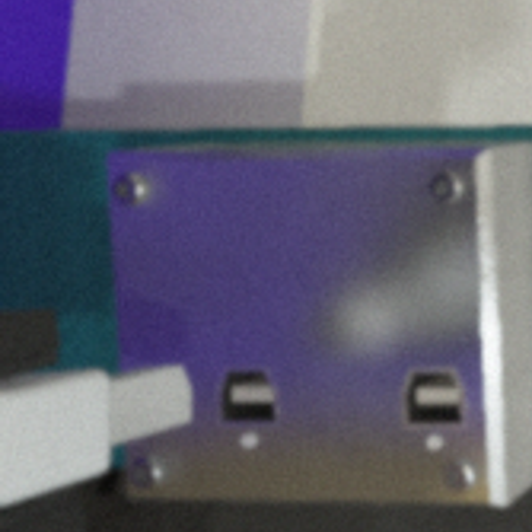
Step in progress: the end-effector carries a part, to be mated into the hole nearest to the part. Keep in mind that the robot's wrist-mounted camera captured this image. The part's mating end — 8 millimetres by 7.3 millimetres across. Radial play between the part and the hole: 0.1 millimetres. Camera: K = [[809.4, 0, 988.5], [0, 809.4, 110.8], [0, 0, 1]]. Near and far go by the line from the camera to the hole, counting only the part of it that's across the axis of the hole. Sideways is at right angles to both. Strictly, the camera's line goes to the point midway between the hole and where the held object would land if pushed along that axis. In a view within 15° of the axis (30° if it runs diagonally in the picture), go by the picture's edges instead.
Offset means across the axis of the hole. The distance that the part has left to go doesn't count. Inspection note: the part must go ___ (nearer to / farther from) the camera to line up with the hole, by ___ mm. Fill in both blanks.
Farther from, 4 mm
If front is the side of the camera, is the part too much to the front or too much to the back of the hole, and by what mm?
Too much to the front, 4 mm.
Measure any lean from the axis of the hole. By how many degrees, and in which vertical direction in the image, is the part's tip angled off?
6° down
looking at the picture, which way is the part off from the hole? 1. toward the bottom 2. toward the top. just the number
2
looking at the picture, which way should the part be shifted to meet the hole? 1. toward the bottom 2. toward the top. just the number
1
